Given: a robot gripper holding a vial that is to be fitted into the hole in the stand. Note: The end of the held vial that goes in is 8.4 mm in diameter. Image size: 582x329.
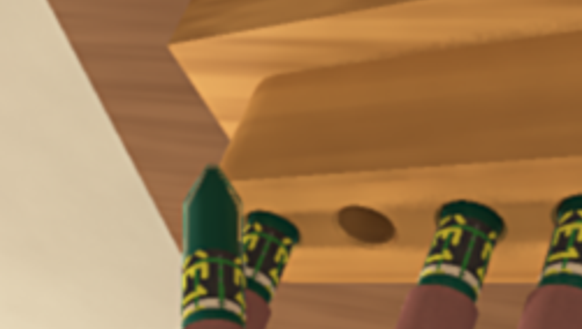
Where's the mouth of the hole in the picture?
(364, 228)

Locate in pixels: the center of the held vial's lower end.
(212, 168)

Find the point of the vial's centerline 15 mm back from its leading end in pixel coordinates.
(213, 245)

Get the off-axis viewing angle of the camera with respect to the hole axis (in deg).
56

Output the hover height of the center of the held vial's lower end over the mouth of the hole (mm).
3.8

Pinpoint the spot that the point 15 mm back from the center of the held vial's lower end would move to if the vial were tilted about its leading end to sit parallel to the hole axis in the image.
(174, 249)

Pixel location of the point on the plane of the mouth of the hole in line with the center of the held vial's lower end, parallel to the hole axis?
(222, 148)

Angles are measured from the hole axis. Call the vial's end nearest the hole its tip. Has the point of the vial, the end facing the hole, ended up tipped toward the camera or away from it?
Away from it

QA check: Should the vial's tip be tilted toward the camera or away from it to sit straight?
The tip should be tilted 13° toward the camera.

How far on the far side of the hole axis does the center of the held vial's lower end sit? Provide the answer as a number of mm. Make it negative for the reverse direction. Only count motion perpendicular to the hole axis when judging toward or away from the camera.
-3.8
